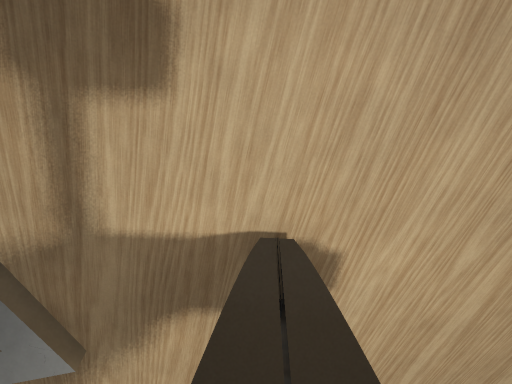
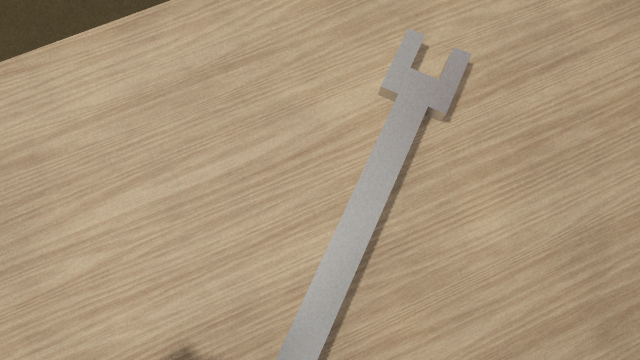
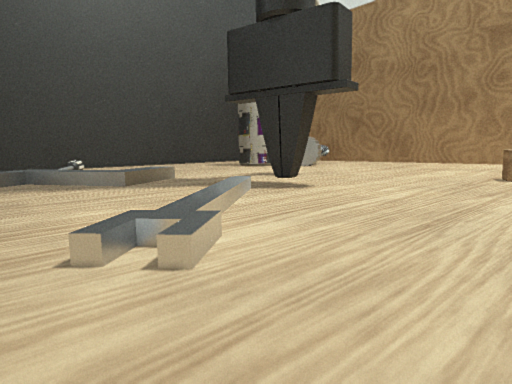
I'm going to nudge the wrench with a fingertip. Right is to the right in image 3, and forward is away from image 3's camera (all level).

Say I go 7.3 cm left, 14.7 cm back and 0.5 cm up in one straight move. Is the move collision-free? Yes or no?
No
